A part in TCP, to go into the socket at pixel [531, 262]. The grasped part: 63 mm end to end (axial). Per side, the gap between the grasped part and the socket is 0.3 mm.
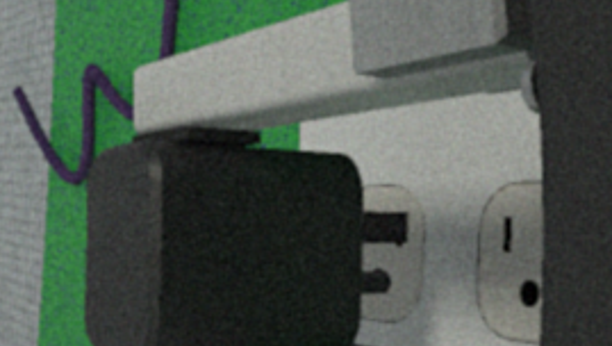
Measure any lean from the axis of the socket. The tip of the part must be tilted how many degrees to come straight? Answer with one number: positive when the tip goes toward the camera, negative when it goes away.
-4°
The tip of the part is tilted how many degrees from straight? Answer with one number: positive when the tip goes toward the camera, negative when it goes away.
+4°
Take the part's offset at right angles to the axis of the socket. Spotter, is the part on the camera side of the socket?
No
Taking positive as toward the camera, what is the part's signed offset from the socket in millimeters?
-29.3 mm
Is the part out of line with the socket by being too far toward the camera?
No
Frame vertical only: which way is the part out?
Toward the top
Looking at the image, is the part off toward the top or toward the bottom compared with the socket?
It's off toward the top of the image.
